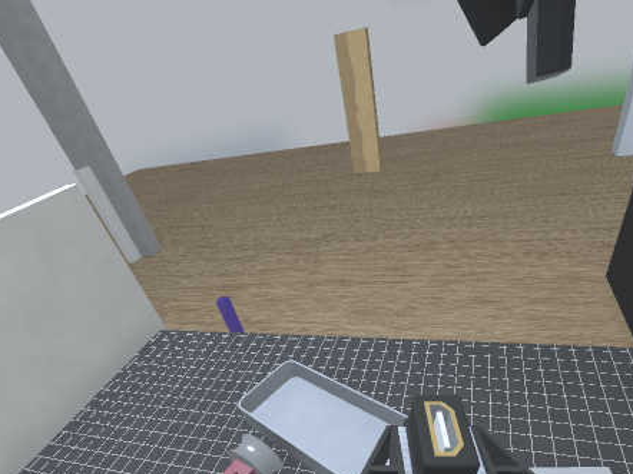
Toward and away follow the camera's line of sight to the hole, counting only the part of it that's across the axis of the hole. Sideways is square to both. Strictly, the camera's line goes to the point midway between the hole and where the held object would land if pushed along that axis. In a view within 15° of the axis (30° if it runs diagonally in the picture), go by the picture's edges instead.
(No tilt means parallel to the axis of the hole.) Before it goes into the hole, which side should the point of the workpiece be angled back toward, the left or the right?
It should be angled back toward the left.
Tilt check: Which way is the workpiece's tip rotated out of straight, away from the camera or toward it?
The tip is rotated 6° toward the camera.
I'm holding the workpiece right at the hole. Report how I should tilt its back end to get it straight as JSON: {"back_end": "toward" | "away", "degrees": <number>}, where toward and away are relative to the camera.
{"back_end": "toward", "degrees": 6}
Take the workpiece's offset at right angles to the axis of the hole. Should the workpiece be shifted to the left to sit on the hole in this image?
Yes
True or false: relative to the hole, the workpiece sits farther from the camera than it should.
True
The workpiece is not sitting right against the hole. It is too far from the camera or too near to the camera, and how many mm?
Too far from the camera, by 10 mm.
